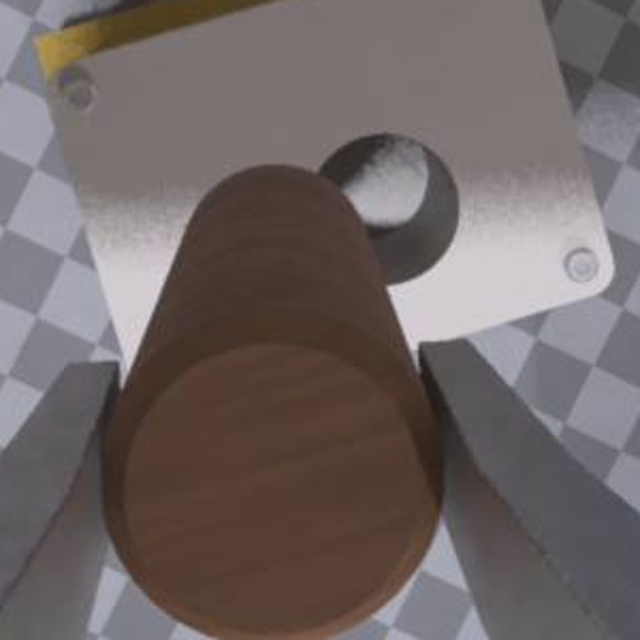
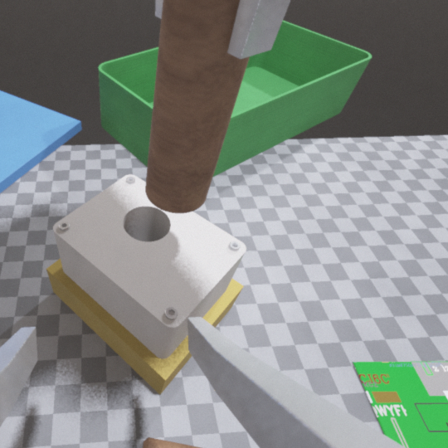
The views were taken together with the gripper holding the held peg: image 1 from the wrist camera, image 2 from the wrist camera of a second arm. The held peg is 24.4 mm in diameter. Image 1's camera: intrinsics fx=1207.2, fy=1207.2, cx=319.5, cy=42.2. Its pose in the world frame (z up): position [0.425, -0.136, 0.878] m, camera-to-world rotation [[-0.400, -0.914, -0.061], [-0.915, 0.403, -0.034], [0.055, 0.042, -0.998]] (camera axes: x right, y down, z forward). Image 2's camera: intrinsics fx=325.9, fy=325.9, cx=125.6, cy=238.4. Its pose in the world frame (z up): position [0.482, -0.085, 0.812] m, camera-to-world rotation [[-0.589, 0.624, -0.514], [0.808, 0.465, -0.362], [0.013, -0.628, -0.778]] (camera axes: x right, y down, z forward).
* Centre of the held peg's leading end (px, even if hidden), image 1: x=275, y=254
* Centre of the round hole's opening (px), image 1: x=383, y=210
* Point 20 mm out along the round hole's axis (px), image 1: x=398, y=235
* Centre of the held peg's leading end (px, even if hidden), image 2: x=175, y=194
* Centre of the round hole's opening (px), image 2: x=146, y=223
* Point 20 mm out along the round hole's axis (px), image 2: x=149, y=194
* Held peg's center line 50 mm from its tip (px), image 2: x=200, y=65
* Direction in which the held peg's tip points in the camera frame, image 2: [-0.02, 0.61, 0.79]
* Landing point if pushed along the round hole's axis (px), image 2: x=165, y=247
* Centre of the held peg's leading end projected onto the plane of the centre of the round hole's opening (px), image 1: x=271, y=206
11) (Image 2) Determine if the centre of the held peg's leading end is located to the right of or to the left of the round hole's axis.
Right
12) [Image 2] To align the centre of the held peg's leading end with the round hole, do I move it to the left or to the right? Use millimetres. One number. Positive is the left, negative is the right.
+11
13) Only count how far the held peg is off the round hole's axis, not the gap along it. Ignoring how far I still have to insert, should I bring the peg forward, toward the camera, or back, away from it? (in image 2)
I should bring it back.
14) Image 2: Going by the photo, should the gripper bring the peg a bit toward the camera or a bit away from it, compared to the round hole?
A bit away from the camera, 14 mm.
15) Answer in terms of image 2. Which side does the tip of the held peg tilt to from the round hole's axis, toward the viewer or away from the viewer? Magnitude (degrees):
Away, 1°
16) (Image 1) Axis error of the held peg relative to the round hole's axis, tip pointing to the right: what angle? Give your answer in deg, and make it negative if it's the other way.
+1
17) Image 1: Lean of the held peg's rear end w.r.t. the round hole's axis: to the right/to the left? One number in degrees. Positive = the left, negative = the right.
+1
